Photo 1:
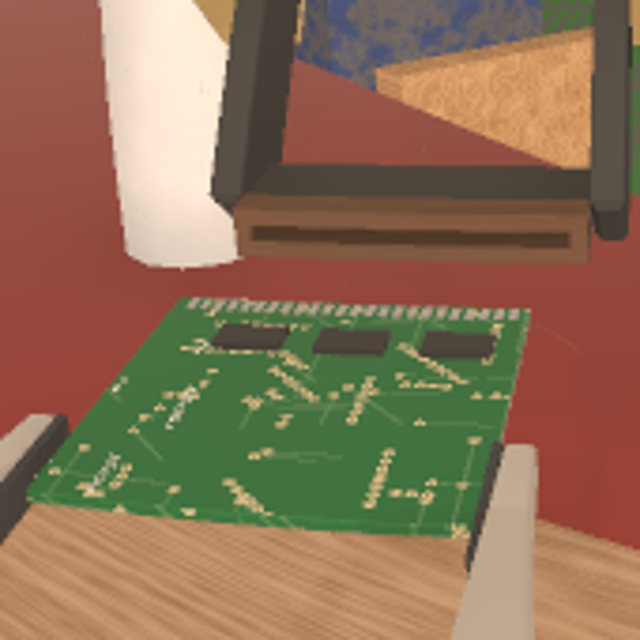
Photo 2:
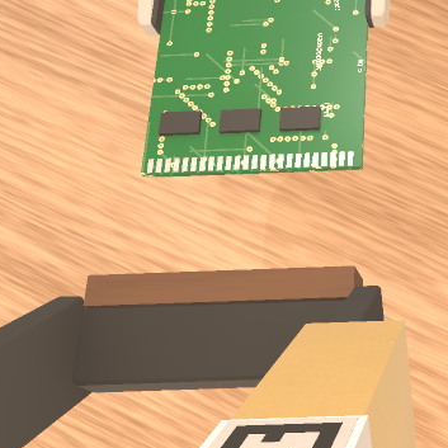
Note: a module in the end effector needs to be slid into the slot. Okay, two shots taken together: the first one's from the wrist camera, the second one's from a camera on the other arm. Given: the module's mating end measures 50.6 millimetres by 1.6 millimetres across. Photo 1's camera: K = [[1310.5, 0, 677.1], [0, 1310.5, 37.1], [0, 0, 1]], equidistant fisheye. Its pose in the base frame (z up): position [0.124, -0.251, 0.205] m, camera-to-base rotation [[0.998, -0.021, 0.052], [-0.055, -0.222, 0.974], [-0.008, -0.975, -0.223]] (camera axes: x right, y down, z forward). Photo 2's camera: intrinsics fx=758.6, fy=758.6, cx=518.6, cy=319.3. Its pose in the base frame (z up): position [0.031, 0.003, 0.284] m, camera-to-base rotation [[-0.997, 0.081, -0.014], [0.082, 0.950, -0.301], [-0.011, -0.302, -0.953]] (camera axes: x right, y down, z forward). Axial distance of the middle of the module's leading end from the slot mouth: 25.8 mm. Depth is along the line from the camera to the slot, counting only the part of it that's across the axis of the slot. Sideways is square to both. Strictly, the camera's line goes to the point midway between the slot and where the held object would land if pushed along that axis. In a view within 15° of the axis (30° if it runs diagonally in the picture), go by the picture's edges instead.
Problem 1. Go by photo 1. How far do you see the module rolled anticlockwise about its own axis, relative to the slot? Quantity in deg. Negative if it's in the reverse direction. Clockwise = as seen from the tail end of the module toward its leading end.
0
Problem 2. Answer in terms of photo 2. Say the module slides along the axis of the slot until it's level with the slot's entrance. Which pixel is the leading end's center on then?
(242, 277)
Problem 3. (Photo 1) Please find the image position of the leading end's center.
(350, 308)
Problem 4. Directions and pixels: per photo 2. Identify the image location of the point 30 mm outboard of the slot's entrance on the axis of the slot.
(240, 155)
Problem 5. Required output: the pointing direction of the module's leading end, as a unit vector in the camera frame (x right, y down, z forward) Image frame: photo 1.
[0.00, -0.23, 0.97]
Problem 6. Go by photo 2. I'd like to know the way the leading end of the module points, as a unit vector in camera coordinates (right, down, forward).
[0.03, 0.95, -0.31]
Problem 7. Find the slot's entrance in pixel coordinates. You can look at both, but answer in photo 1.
(406, 237)
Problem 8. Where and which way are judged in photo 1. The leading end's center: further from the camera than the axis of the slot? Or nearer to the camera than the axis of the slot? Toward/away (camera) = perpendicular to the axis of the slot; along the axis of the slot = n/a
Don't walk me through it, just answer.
Further
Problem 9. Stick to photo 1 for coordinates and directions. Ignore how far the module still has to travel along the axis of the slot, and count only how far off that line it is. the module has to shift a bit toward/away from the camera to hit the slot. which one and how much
toward, 1.9 mm
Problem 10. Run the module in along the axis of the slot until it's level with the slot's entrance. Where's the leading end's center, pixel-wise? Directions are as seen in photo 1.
(388, 239)
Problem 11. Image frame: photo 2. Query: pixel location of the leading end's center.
(251, 172)
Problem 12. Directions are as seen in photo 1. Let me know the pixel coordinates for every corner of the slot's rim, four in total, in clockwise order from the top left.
(249, 225), (569, 231), (569, 248), (251, 241)
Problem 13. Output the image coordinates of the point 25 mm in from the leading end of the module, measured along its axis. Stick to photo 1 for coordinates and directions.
(305, 394)
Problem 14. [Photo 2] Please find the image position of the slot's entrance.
(228, 277)
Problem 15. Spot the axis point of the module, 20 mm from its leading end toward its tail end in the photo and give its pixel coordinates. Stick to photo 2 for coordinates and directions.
(258, 97)
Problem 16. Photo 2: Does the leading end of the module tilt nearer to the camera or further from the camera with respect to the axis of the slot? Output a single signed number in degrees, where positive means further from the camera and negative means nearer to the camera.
0
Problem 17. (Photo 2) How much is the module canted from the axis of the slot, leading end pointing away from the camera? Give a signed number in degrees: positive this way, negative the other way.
0
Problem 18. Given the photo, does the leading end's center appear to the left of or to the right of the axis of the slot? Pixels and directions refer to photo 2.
Right
